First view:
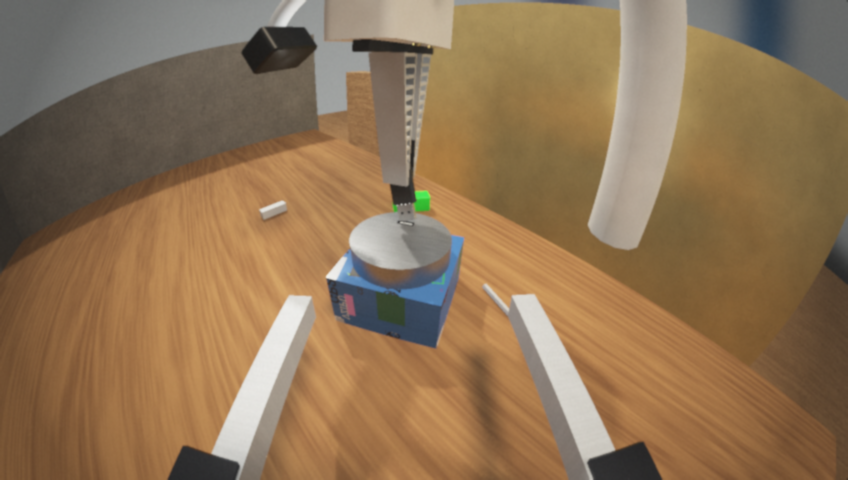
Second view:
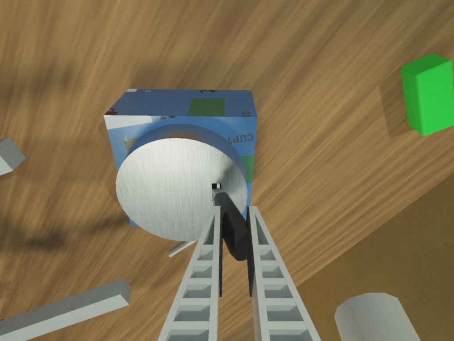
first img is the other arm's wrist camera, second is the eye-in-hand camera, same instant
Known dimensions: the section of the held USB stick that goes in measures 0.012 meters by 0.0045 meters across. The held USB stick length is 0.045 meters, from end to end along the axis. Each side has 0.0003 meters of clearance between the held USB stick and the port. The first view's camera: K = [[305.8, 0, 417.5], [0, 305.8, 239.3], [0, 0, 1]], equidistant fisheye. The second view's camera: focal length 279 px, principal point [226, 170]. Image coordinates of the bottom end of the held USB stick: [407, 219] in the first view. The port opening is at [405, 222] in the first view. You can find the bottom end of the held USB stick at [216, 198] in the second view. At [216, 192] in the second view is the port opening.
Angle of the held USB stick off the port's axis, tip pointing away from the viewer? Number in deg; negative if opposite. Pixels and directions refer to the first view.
-19
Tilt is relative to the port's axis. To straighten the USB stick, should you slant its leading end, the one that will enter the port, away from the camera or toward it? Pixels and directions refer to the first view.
away
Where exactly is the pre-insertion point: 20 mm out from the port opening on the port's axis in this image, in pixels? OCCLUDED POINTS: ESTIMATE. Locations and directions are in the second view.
[215, 219]
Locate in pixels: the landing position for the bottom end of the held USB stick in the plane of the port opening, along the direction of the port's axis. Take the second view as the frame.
[216, 195]
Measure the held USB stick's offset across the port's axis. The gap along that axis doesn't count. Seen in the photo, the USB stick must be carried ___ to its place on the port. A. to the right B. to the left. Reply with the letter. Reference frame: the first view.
B
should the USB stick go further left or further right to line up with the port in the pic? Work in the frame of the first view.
further left
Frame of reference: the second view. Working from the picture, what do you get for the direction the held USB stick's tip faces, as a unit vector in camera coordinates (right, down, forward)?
[-0.25, -0.29, 0.92]
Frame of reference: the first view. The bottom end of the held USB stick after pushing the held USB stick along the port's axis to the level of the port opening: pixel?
[407, 223]
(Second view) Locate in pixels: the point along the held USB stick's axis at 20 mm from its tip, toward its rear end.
[225, 215]
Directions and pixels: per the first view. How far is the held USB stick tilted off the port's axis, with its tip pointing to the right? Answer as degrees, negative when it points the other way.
10
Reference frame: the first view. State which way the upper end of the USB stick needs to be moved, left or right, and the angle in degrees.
Right, 10 degrees
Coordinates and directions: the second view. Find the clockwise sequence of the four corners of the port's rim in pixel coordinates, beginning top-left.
[211, 183], [221, 183], [221, 201], [212, 201]
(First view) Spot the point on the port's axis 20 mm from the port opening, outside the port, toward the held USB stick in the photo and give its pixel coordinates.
[406, 198]
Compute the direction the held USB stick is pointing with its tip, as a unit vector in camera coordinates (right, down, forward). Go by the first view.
[0.16, 0.95, 0.26]
